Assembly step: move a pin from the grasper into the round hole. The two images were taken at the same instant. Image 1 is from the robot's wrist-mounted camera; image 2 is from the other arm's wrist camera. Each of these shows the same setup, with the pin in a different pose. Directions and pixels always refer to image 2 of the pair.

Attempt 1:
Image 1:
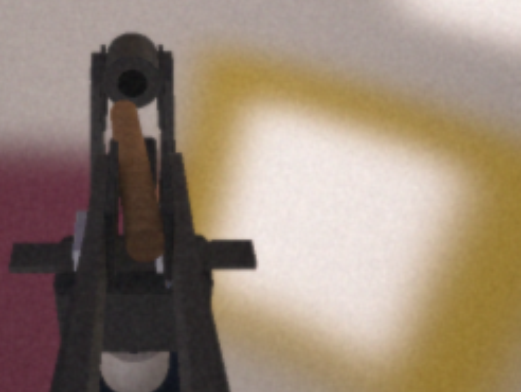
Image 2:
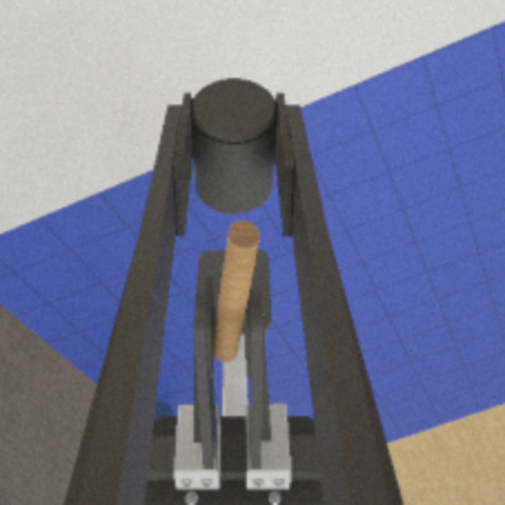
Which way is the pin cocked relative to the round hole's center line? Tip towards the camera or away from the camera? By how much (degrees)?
0°

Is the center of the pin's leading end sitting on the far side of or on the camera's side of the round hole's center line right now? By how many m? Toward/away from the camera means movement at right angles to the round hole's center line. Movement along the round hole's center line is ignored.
0.0011 m to the camera's side
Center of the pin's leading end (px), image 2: (243, 233)
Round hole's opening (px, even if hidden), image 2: (233, 181)

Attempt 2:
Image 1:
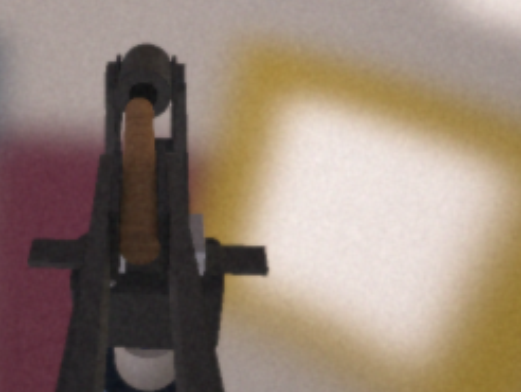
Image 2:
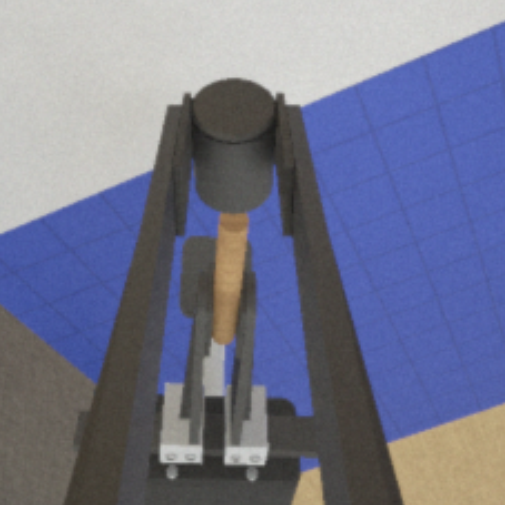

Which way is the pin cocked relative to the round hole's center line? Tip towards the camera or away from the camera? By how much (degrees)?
0°

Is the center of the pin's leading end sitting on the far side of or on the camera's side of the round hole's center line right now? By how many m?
0.0066 m to the far side
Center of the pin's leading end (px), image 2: (233, 219)
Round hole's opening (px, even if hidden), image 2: (233, 181)

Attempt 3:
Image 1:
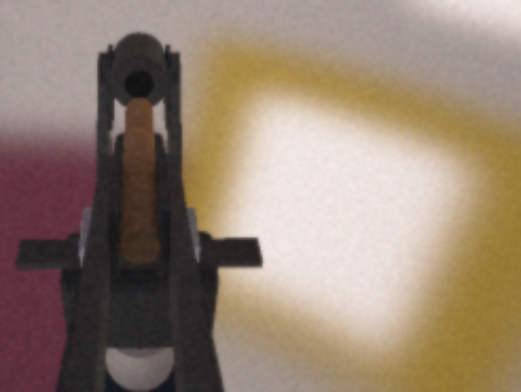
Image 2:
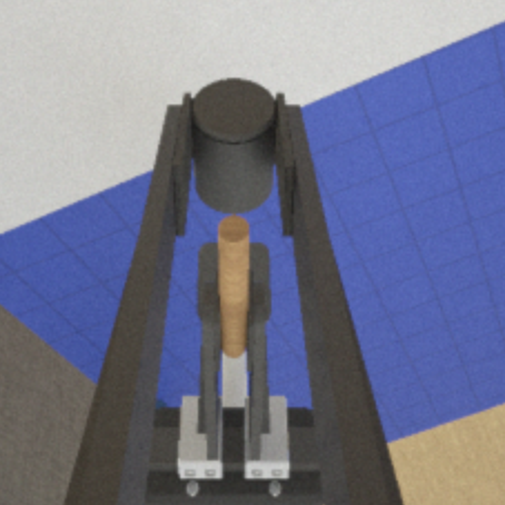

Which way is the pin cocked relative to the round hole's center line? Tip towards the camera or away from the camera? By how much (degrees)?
0°

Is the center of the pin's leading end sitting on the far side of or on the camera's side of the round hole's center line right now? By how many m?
0.0000 m
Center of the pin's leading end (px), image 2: (233, 228)
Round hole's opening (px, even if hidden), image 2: (233, 181)

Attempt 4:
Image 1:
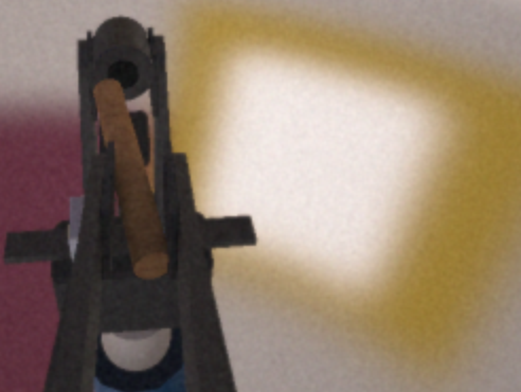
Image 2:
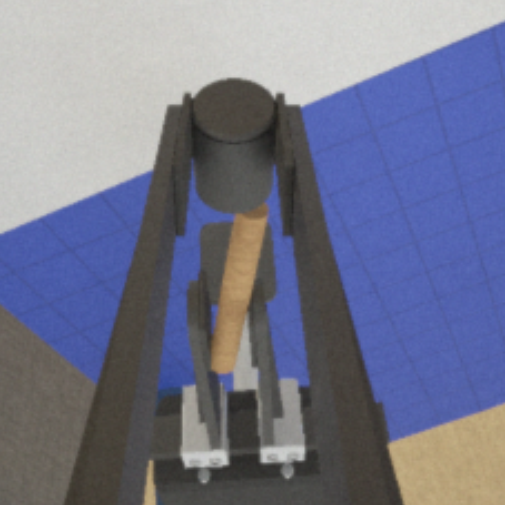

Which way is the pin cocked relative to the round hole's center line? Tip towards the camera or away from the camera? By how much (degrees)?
9° away

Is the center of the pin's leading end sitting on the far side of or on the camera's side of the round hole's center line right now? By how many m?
0.0005 m to the far side
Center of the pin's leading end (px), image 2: (252, 207)
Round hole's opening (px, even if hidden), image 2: (233, 181)
